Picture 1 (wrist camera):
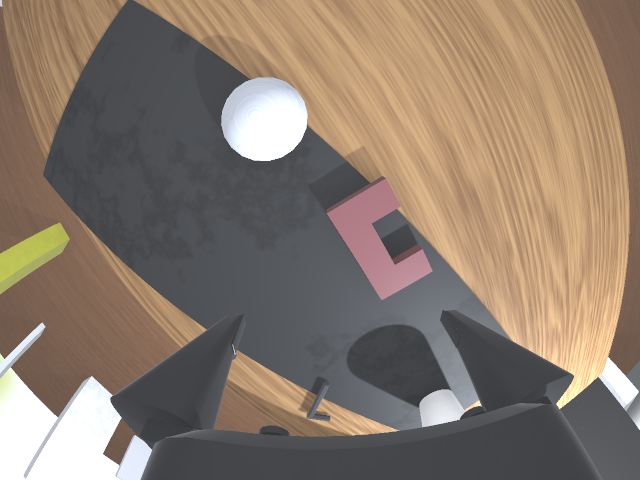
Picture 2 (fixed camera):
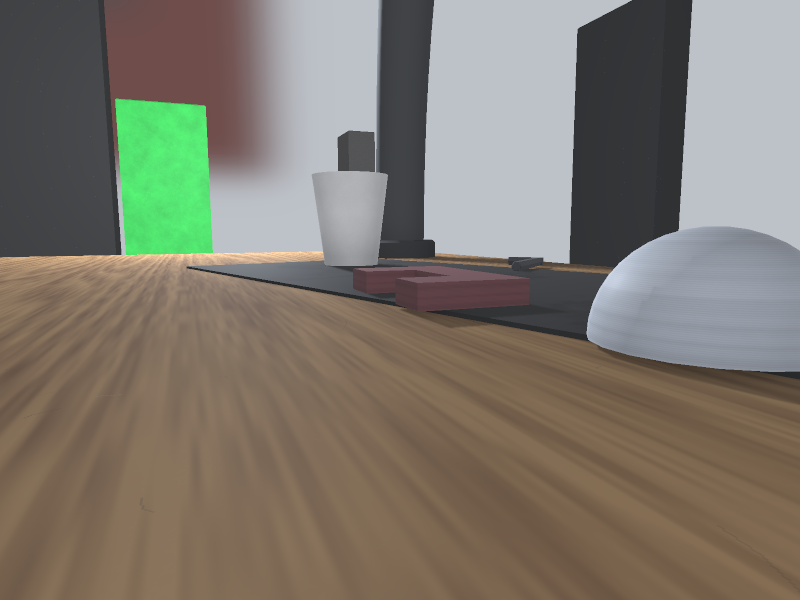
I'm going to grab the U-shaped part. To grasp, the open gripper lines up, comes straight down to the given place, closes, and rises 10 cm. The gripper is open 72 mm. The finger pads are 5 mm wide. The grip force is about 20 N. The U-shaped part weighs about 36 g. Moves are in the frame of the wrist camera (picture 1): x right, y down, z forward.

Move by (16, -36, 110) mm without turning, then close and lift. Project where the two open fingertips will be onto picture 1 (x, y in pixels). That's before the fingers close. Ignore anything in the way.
(305, 230) and (400, 230)

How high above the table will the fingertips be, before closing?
14 mm

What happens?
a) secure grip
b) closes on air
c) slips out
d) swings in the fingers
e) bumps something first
b

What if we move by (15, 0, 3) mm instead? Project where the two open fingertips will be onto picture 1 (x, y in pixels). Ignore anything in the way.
(287, 318) and (470, 310)

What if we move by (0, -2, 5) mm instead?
(248, 309) and (436, 306)

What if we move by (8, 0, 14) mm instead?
(273, 310) and (444, 305)

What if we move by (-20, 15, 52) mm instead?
(236, 316) and (366, 317)
